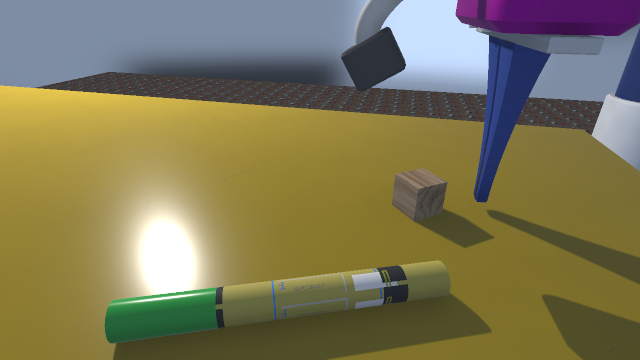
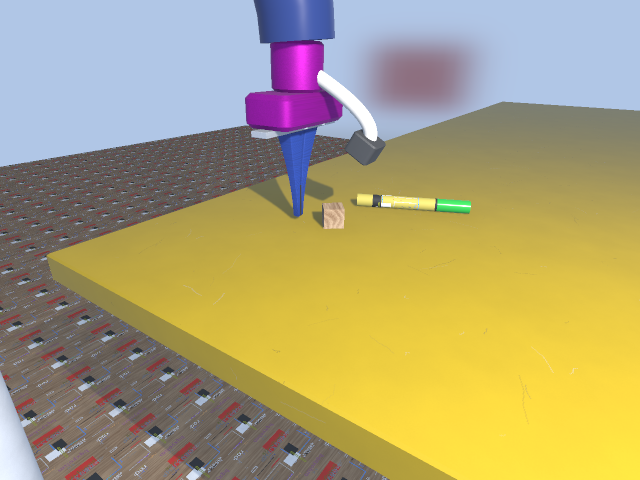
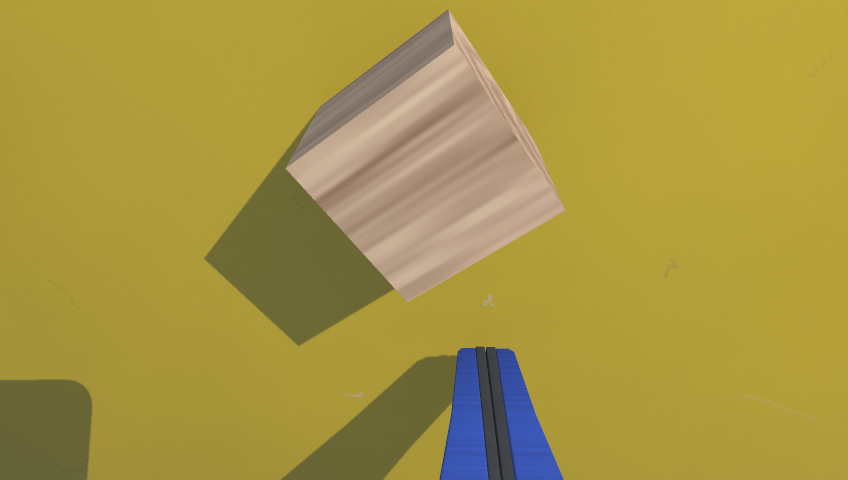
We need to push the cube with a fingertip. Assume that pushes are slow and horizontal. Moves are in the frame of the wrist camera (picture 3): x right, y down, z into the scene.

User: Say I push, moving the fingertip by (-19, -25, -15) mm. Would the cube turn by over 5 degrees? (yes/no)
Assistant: yes
